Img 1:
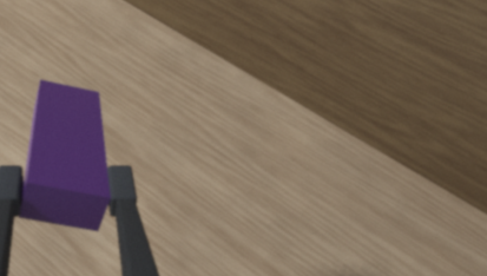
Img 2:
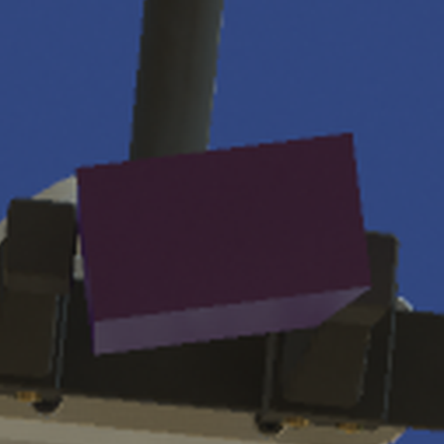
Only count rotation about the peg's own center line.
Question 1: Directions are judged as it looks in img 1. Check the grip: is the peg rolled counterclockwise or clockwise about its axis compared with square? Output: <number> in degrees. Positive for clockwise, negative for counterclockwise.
13
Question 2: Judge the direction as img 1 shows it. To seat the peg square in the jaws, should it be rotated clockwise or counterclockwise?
counterclockwise
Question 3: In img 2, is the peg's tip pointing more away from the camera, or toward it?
toward
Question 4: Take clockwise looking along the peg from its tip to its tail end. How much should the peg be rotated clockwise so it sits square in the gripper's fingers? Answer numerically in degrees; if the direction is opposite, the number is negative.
13
